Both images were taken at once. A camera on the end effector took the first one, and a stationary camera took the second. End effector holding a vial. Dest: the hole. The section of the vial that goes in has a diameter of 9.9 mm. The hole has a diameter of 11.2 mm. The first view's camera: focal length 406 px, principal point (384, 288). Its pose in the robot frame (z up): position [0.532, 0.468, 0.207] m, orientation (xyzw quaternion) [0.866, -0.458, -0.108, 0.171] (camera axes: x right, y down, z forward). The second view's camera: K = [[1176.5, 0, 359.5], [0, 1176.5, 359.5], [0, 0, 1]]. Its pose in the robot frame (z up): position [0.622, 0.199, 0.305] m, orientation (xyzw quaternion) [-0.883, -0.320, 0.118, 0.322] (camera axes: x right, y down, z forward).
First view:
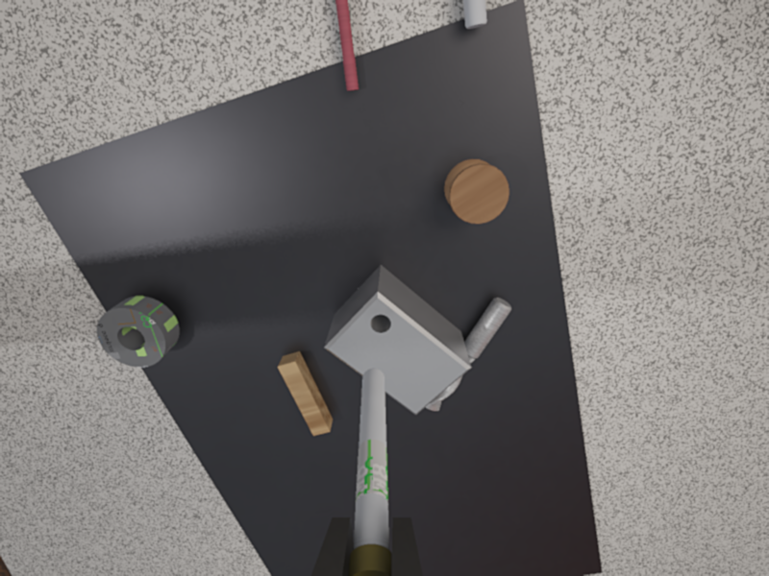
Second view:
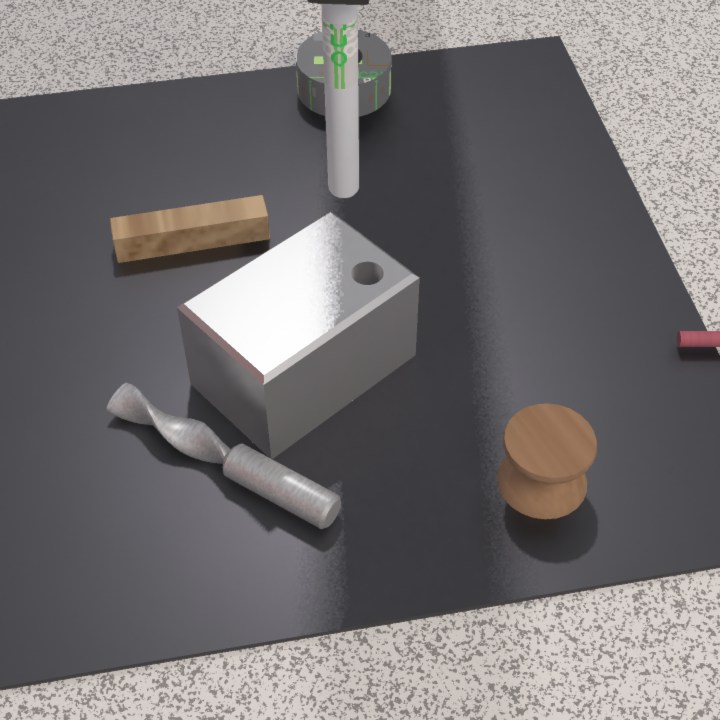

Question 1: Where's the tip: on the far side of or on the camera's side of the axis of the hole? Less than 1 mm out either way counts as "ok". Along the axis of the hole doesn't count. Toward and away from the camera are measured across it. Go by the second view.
far side
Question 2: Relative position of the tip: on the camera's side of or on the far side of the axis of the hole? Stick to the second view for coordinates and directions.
far side
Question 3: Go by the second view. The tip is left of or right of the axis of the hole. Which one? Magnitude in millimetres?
left, 8 mm
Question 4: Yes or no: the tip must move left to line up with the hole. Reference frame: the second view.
no
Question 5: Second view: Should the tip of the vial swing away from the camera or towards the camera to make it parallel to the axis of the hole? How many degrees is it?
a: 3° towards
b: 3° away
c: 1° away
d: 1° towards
a
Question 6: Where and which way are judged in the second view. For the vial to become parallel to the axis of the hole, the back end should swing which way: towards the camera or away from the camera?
away
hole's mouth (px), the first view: (380, 323)
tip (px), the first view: (373, 376)
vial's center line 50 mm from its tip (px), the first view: (372, 462)
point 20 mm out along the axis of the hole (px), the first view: (379, 343)
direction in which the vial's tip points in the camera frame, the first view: [-0.02, -0.39, 0.92]
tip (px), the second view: (343, 188)
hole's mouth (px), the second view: (367, 273)
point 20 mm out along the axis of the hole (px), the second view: (367, 230)
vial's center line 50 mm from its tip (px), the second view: (340, 62)
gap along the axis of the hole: 36 mm
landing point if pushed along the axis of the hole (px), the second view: (345, 267)
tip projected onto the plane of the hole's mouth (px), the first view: (377, 336)
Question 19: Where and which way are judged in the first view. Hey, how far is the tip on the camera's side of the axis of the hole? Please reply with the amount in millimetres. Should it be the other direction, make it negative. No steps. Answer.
-8
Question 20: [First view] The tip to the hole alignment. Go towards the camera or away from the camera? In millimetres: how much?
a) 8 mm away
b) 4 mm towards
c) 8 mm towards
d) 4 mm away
c
